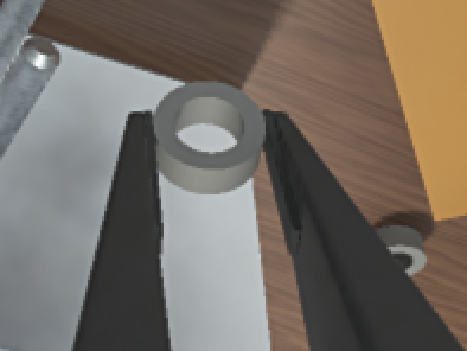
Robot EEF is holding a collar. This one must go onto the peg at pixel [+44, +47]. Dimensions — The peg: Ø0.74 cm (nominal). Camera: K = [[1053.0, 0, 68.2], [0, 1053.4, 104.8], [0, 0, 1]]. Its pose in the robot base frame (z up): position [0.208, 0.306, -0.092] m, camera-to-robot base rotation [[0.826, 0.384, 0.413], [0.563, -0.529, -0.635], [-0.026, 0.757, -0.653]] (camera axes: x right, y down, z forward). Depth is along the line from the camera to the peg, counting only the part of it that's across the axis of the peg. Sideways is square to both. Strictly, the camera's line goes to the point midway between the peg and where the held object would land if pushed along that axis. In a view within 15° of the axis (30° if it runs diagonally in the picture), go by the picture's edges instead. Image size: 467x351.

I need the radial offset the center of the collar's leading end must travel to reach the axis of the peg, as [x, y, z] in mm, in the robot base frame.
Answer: [-26.6, -5.5, -19.7]
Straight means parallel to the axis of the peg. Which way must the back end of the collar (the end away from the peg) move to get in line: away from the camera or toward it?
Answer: Away from the camera
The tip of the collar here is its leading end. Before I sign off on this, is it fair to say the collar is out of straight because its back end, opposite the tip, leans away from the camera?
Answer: No
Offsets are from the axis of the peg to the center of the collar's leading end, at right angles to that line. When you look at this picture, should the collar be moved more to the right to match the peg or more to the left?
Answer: left
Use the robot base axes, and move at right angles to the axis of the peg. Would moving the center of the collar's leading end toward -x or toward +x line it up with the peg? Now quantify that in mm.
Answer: -x, 26.6 mm
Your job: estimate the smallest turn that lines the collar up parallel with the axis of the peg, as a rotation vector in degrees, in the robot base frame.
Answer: [-2, 0, -24]
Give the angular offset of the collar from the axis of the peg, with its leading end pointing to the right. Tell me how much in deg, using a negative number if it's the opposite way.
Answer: 20
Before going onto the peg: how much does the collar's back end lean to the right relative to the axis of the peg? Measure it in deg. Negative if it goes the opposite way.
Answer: -20
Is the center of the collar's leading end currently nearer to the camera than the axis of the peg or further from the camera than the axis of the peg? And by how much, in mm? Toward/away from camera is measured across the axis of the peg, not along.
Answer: nearer, 5.8 mm
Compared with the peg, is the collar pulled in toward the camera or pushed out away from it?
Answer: Pulled in
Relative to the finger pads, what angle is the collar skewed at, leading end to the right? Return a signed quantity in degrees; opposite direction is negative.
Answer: 0
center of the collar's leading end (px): (205, 150)
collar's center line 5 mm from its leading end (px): (207, 132)
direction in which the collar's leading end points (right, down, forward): [0.02, 0.63, 0.78]
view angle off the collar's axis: 37°
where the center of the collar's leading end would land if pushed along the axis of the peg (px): (185, 173)
